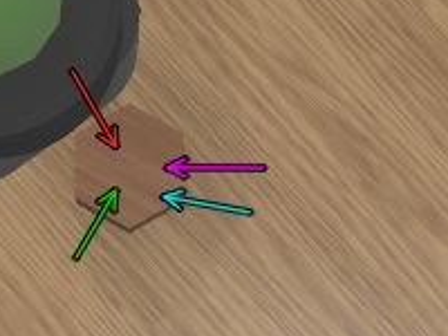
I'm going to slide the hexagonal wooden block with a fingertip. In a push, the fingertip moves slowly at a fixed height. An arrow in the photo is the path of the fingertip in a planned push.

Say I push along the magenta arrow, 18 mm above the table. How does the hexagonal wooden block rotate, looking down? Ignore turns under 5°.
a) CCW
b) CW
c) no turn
c
